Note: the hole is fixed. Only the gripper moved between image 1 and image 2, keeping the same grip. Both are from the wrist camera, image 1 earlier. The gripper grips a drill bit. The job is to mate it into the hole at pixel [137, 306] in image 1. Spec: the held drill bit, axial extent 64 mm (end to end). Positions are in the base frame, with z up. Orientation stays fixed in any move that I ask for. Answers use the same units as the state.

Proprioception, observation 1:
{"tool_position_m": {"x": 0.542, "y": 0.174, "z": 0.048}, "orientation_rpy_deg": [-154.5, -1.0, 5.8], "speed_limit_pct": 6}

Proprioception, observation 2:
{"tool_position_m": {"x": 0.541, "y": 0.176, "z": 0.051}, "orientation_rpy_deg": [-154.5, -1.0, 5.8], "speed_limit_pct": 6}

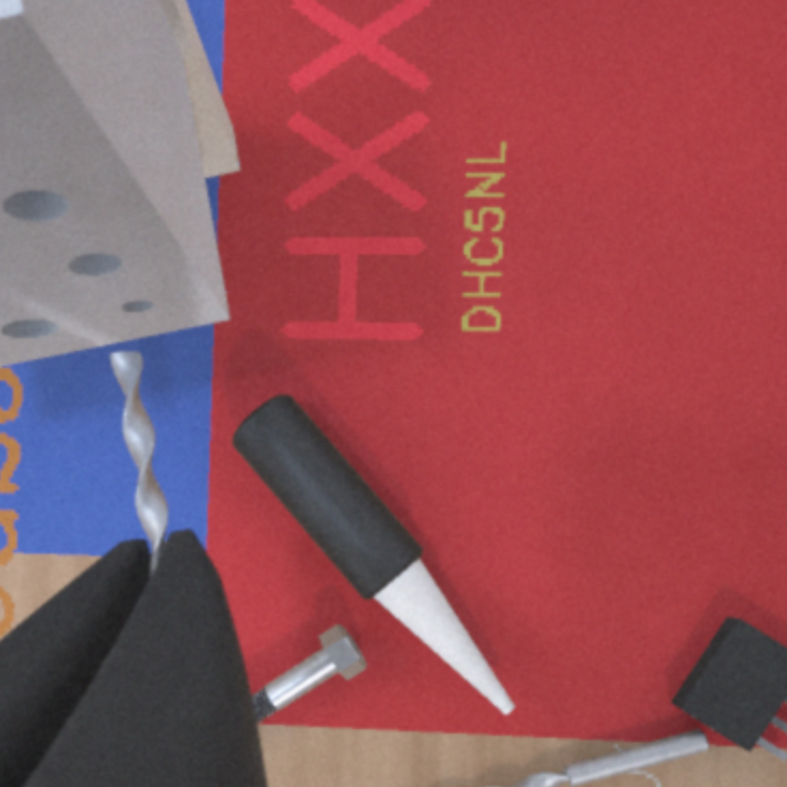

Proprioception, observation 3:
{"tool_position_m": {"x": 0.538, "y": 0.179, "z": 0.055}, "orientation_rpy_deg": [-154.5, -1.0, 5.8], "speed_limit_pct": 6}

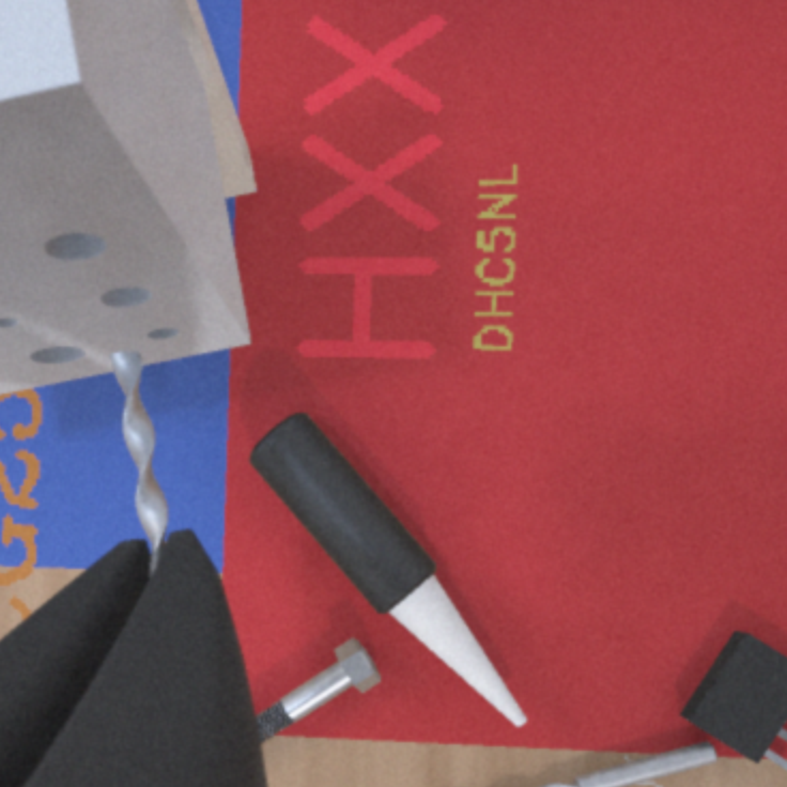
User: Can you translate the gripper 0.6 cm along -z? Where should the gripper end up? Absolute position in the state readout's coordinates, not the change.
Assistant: {"x": 0.538, "y": 0.179, "z": 0.049}
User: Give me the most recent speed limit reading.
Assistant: 6%
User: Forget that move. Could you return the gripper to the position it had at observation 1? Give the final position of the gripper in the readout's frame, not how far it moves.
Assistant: {"x": 0.542, "y": 0.174, "z": 0.048}
